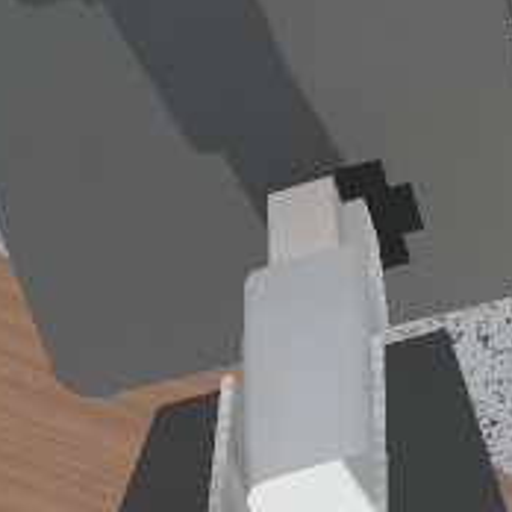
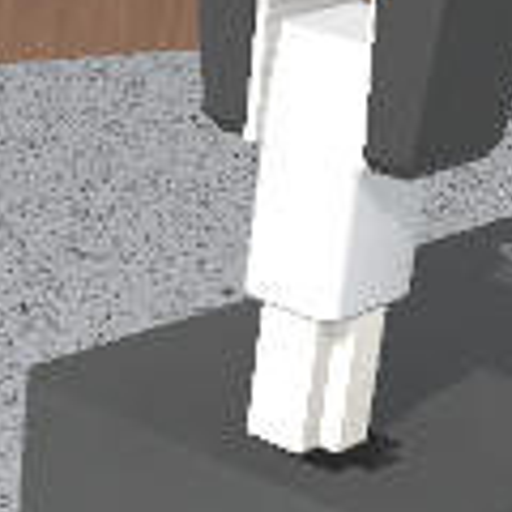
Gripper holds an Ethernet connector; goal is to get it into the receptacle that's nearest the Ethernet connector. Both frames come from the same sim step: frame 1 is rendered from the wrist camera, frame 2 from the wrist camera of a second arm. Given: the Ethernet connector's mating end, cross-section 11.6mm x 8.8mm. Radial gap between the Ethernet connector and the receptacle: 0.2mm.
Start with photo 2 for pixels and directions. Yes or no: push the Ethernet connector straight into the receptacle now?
No. Swing the Ethernet connector's back end 2 degrees away from the camera, pivoting on its tip. Shift the Ethernet connector 3.7 mm right and 2.6 mm toward the camera. Then slide it straight in.

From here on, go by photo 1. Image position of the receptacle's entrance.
(361, 219)

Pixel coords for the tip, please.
(317, 232)

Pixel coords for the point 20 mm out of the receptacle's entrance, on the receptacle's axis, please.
(365, 339)

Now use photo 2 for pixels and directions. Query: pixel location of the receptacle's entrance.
(342, 447)

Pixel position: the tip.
(307, 429)

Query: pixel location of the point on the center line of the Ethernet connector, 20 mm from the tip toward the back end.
(332, 248)

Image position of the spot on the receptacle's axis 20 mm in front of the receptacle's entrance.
(364, 261)

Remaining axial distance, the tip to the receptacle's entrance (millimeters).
0.4 mm

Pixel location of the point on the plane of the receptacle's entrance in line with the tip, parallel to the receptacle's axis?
(306, 433)

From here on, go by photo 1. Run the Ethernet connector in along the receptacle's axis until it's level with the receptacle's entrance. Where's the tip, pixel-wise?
(317, 230)

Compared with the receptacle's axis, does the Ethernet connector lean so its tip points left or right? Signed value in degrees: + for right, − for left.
-3

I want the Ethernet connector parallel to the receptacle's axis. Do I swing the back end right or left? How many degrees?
left, 3 degrees
